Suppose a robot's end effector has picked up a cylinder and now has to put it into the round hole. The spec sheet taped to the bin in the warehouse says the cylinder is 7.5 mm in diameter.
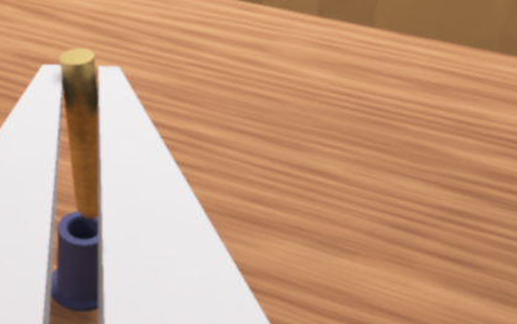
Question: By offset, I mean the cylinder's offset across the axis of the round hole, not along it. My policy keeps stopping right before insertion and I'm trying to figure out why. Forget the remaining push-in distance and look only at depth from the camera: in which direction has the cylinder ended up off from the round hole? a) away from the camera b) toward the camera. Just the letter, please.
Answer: b
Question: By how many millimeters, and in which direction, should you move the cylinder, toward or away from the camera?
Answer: 4.0 mm away from the camera
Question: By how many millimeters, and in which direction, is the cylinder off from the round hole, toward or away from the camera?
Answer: 4.0 mm toward the camera
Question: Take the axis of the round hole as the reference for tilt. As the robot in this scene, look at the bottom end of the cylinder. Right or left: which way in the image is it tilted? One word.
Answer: right
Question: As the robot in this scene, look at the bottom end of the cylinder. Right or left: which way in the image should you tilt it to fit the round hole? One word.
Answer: left
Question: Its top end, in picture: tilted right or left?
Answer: left
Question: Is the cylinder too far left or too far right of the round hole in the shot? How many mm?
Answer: Right, 2.1 mm
